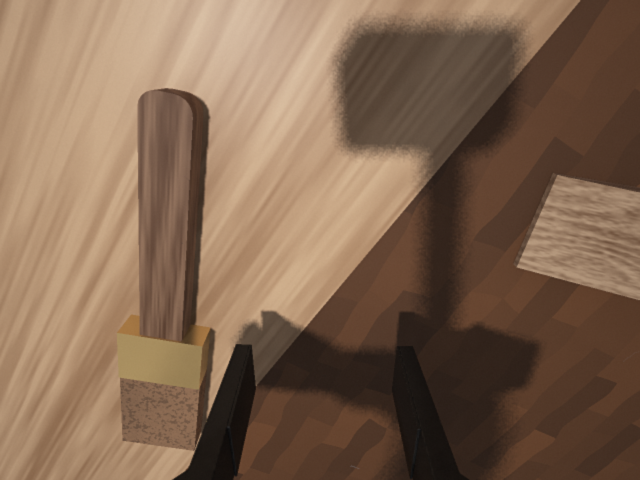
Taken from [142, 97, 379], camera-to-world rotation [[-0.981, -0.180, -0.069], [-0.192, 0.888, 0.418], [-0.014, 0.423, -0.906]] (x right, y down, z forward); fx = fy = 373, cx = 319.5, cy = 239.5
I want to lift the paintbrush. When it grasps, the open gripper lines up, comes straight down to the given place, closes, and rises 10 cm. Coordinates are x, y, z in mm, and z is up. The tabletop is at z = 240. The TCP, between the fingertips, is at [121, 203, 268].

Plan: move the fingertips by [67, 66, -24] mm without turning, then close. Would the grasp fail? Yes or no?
No

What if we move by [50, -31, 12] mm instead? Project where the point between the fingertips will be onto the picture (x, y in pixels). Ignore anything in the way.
[189, 299]

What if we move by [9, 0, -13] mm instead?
[303, 341]

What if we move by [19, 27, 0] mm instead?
[267, 409]
